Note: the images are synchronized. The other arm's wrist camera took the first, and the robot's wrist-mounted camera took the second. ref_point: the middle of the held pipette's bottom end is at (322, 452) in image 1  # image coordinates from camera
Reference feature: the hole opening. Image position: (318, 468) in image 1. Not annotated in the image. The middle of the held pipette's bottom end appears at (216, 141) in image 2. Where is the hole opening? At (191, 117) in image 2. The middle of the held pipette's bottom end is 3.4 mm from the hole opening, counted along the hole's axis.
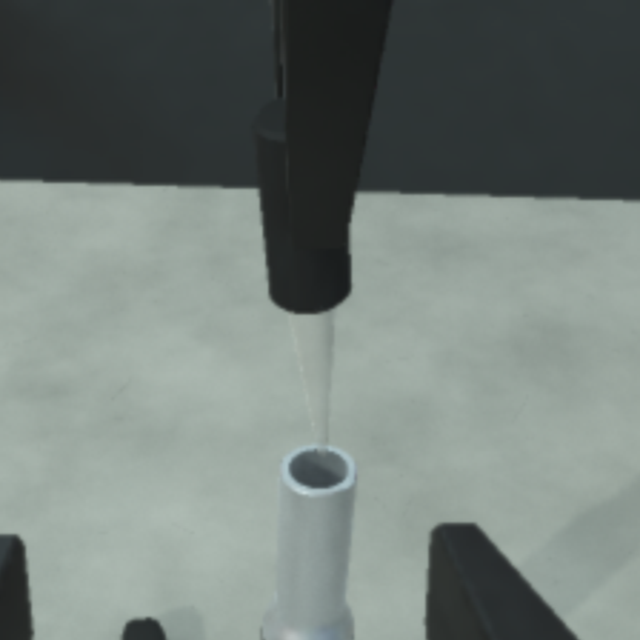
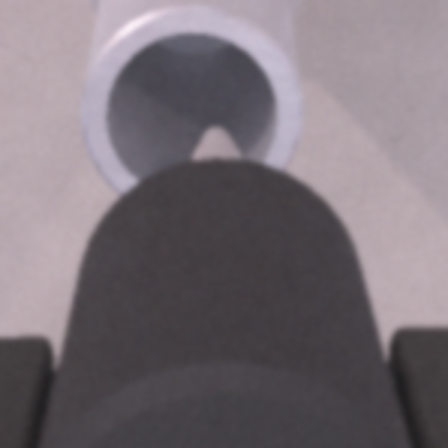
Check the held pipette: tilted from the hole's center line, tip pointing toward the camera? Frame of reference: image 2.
no
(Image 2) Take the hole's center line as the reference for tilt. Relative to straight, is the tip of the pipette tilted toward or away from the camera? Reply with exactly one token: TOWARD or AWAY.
AWAY
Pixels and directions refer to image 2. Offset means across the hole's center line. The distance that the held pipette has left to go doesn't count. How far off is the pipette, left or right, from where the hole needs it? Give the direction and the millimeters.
2 mm right
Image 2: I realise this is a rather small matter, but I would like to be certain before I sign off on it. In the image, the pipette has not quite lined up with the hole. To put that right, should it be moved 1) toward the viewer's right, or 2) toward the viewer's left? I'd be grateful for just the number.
2
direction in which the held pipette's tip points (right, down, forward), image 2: [0.02, -0.38, 0.93]
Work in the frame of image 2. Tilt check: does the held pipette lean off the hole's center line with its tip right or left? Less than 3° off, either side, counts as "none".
none
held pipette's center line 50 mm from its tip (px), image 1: (309, 272)
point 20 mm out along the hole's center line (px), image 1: (323, 402)
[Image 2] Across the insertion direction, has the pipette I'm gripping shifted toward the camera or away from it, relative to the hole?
It has shifted away from the camera.
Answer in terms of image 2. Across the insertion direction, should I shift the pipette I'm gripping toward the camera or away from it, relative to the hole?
I should shift it toward the camera.
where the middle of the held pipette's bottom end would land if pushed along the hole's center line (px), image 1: (321, 462)
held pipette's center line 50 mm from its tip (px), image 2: (220, 319)
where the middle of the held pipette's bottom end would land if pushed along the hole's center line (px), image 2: (216, 128)
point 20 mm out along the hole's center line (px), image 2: (189, 199)
